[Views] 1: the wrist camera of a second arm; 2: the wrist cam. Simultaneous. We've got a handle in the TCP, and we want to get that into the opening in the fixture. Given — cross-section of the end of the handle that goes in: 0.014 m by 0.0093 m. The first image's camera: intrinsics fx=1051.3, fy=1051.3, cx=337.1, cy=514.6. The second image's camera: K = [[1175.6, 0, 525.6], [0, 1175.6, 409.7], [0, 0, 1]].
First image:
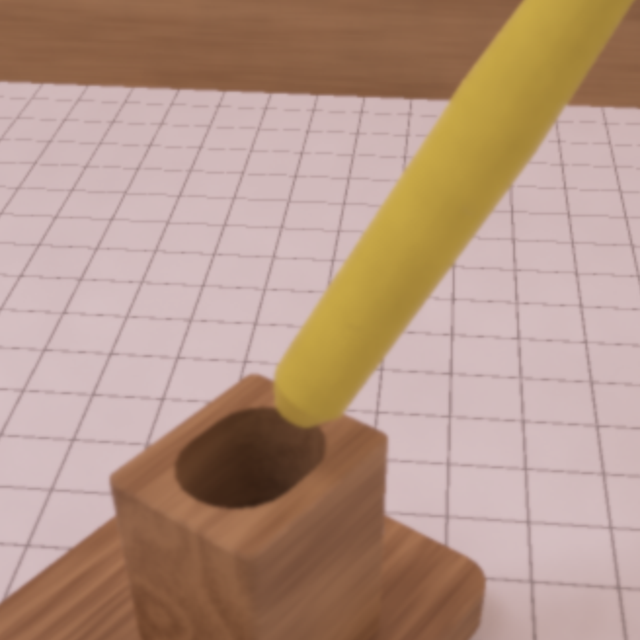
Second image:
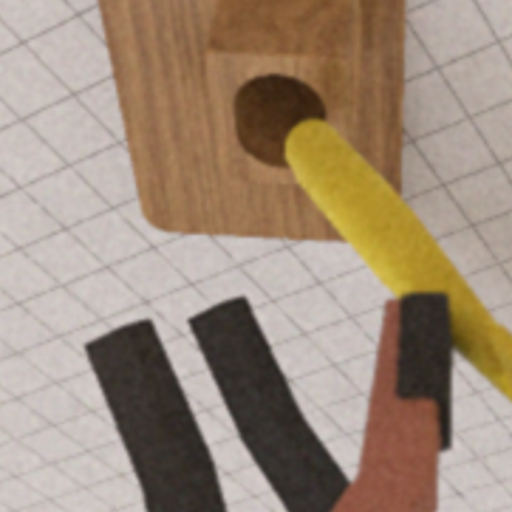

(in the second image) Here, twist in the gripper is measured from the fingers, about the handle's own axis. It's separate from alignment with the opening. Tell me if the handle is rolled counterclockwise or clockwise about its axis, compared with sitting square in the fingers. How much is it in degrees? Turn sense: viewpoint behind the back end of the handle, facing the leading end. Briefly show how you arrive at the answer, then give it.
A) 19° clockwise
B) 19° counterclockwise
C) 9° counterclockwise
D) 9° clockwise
Across its leading end, its midline runs from (296, 158) to (325, 142)
Square in the fingers, that would run from (294, 153) to (326, 147)
So it's rolled about 19° counterclockwise
=> B

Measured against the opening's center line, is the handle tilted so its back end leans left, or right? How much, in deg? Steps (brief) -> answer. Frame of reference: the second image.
Leading end at (310, 150)
50 mm back along its center line: (425, 278)
If it were straight, that would be at (282, 379)
The difference has a component of 123.0 px right
At about 7.16 px/mm, that's 123.0 / 7.16 = 17.2 mm
Its back end leans asin(17.2 / 50) = 20° that way, so its leading end points left
=> 20° right

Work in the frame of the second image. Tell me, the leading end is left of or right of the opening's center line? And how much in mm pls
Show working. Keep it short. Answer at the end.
Leading end at (310, 150), opening at (280, 123)
Gap along the axis ≈ 9.5 mm
Pushed straight in, it lands at (315, 114)
Its miss has a component of 33.0 px right
Scale that way ≈ 5.86 px/mm
Offset = 33.0 / 5.86 = 5.6 mm
=> 5.6 mm right

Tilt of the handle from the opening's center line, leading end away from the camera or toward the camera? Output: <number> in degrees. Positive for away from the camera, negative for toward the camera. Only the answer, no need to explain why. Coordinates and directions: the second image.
+23

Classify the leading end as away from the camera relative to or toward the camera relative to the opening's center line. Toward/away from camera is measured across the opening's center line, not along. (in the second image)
Toward

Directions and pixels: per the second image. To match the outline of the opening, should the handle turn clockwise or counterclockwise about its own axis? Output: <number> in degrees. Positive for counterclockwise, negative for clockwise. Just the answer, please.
-21

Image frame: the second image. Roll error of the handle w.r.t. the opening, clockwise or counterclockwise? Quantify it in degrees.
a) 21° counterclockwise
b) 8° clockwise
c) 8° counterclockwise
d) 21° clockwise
a
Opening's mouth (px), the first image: (251, 455)
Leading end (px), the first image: (299, 403)
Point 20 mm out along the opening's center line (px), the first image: (242, 319)
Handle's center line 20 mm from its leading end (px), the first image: (389, 274)
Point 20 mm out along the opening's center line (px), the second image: (269, 201)
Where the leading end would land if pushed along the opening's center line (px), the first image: (300, 464)
